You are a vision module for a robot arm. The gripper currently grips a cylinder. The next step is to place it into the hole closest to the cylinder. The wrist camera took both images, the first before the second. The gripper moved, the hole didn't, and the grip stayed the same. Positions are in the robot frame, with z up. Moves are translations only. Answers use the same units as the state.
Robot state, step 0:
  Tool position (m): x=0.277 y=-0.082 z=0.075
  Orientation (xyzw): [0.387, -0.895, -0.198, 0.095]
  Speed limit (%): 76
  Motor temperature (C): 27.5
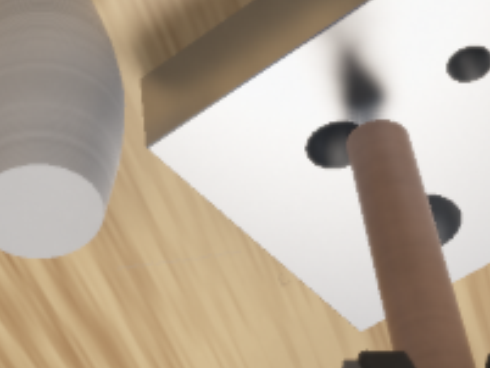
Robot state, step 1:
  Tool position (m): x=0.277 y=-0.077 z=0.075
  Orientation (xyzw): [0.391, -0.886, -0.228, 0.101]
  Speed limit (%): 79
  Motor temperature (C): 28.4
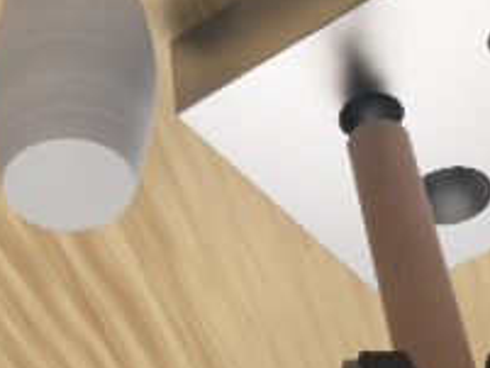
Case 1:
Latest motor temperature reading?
28.4 C

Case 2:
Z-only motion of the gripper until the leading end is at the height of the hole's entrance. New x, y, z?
x=0.277 y=-0.077 z=0.069

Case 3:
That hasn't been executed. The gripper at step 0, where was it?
x=0.277 y=-0.082 z=0.075

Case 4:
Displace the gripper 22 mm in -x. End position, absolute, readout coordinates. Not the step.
x=0.255 y=-0.077 z=0.075
